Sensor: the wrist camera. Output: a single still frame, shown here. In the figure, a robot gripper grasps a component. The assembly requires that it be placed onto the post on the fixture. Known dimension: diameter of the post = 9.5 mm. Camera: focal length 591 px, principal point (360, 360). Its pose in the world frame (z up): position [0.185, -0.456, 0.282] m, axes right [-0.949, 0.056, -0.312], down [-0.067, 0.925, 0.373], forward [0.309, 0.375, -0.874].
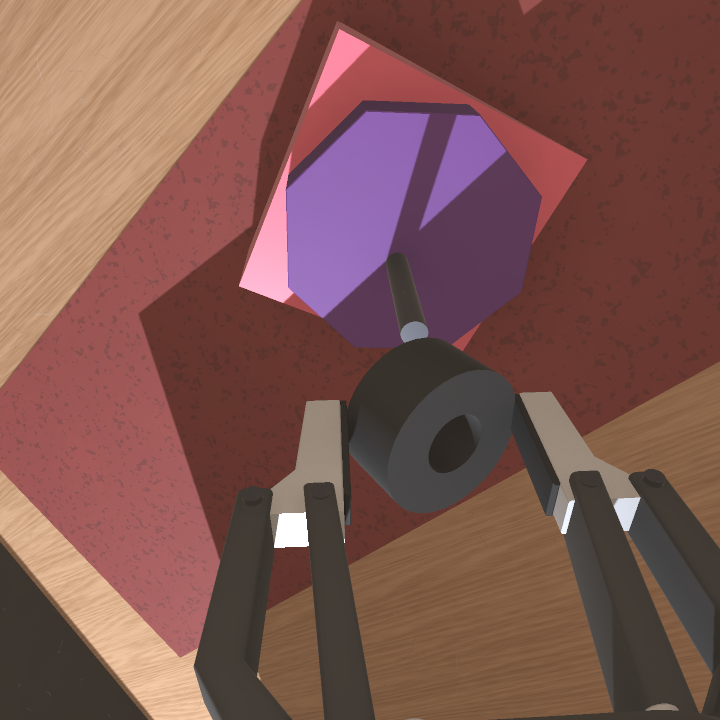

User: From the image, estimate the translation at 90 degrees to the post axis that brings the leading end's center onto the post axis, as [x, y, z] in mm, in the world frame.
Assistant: [-6.2, -3.2, -1.6]
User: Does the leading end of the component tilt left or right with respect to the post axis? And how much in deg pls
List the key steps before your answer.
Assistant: Leading end at (408, 406)
20 mm back along its center line: (452, 441)
If it were straight, that would be at (417, 452)
The difference has a component of 36.6 px right
At about 3.75 px/mm, that's 36.6 / 3.75 = 9.8 mm
Its back end leans asin(9.8 / 20) = 29° that way, so its leading end points left
Answer: left, 29°
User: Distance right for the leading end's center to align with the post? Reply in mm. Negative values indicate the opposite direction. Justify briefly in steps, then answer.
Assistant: Leading end at (408, 406), post at (414, 333)
Gap along the axis ≈ 35.5 mm
Pushed straight on, it lands at (396, 342)
Its miss has a component of 20.0 px left
Scale that way ≈ 2.93 px/mm
Offset = 20.0 / 2.93 = 6.8 mm
Answer: +6.8
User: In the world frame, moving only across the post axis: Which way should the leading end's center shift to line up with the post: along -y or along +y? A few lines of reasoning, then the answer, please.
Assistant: Move right ≈ 6.8 mm, along [-0.93, -0.17, -0.31]
Move to the far side ≈ -2.1 mm, along [-0.10, 0.96, -0.24]
y: 6.8 × -0.17 + -2.1 × 0.96 = -3.2 mm
Answer: -y
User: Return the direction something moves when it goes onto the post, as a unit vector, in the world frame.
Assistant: [0.34, -0.20, -0.92]
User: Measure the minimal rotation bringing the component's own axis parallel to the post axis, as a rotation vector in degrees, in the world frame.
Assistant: [0, 29, -6]
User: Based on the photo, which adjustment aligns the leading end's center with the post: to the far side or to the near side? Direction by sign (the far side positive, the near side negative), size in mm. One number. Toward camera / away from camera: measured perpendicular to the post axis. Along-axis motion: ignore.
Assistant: -2.1
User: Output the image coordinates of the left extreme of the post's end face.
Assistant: (400, 336)
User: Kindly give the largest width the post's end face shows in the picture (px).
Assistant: 28 px
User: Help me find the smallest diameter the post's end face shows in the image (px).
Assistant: 24 px
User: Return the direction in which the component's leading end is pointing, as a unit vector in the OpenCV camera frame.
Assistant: [-0.53, -0.42, 0.74]
